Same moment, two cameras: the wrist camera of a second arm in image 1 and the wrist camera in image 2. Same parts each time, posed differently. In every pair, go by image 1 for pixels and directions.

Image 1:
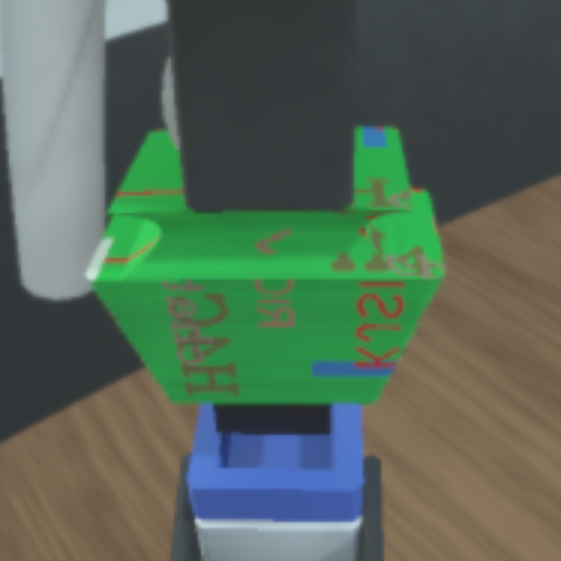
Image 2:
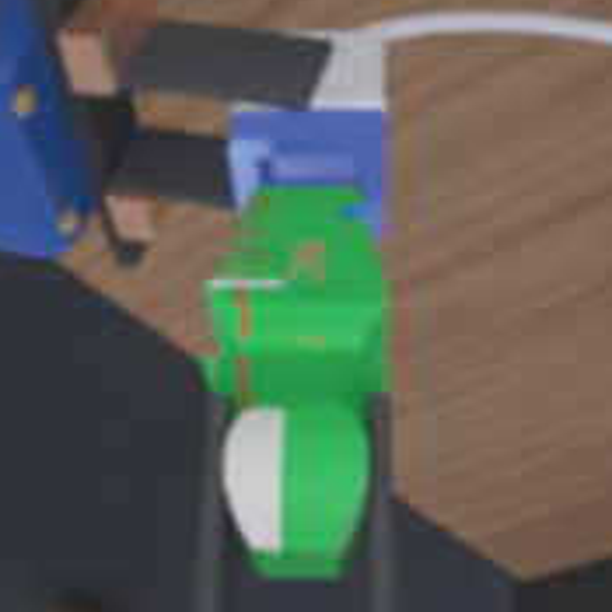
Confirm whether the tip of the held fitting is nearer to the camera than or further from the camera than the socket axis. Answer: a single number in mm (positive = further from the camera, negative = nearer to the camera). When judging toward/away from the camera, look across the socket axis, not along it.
0.0

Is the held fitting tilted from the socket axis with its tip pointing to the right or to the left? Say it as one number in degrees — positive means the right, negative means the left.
0

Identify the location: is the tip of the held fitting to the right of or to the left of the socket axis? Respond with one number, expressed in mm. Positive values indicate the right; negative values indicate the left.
0.0

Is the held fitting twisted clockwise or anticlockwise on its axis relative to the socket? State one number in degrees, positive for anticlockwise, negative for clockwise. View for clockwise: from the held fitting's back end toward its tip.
0

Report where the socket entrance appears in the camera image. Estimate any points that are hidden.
(278, 427)

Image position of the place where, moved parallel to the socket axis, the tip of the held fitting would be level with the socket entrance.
(278, 427)

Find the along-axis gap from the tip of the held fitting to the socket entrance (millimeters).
6.3

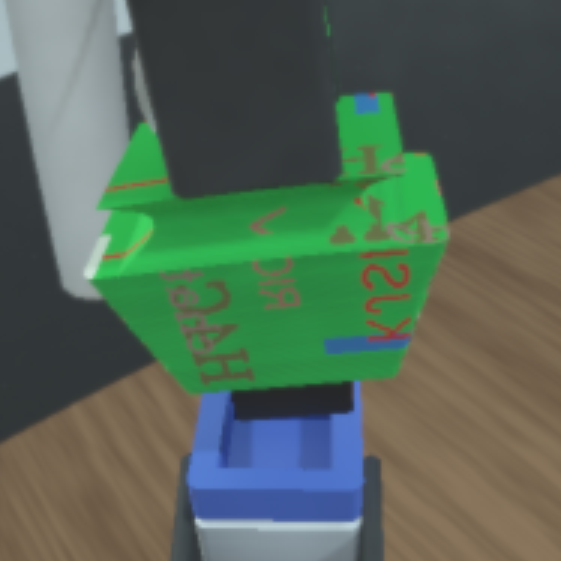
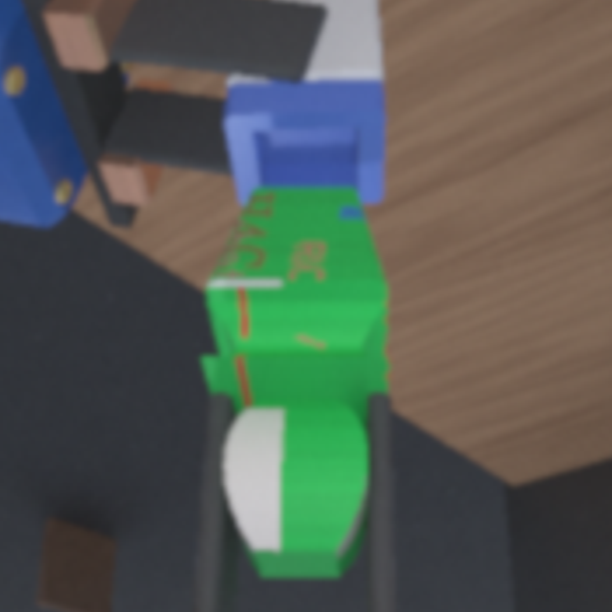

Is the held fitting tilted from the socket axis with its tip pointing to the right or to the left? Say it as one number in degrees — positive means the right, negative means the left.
7

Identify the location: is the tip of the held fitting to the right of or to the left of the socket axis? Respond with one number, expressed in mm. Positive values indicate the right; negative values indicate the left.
3.4

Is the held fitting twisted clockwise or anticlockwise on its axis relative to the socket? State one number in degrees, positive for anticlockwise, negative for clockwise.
0

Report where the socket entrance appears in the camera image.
(278, 427)

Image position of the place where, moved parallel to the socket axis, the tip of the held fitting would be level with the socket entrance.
(299, 427)

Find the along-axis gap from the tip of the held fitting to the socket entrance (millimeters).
10.0
